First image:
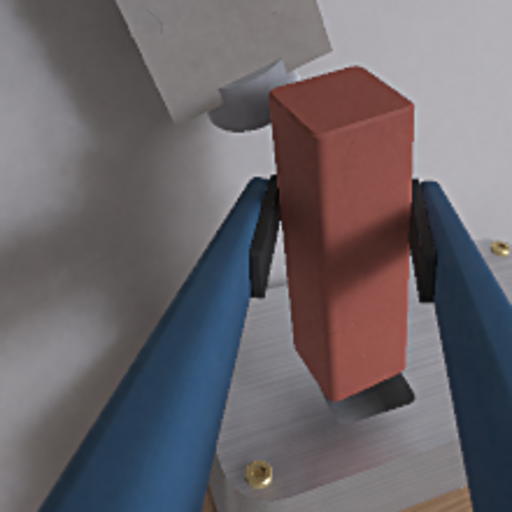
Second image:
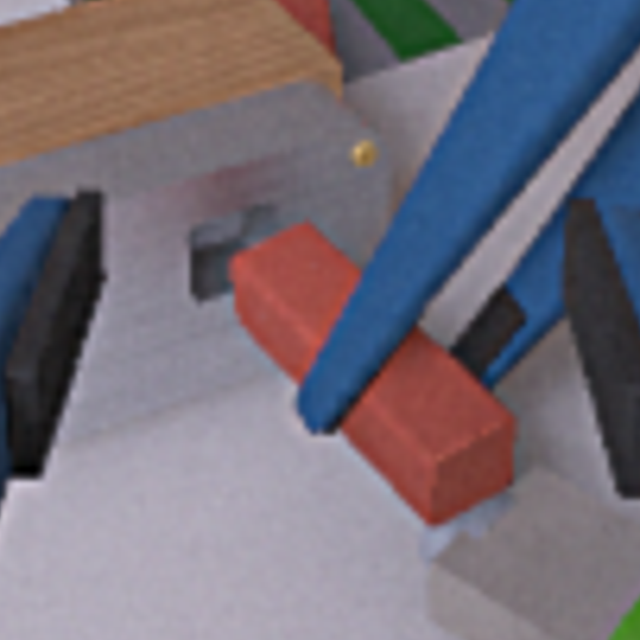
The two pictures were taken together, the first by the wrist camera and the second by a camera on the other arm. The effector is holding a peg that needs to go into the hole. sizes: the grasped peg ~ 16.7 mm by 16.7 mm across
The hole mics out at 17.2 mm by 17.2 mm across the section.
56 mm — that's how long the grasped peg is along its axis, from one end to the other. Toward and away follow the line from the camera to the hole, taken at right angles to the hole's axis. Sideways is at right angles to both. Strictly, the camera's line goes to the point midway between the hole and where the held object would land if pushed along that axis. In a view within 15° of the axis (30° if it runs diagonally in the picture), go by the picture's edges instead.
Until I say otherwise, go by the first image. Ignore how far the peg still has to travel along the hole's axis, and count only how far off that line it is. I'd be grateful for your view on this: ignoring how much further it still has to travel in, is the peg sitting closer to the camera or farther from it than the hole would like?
closer
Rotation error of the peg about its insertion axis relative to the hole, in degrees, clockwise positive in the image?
-4.2
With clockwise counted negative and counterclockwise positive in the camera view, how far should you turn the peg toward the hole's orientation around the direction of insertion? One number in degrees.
-4.2°
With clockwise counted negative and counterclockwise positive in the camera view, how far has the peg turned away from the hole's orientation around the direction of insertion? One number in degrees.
+4.2°
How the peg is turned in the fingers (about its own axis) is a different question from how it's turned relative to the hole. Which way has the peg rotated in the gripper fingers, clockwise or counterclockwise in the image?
Counterclockwise
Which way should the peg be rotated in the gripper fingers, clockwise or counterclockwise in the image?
Clockwise
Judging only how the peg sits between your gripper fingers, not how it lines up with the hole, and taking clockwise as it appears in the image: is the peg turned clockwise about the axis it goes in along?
No
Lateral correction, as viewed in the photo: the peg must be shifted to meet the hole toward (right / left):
Right
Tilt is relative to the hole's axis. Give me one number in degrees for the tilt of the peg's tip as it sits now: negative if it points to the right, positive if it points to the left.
-7.2°
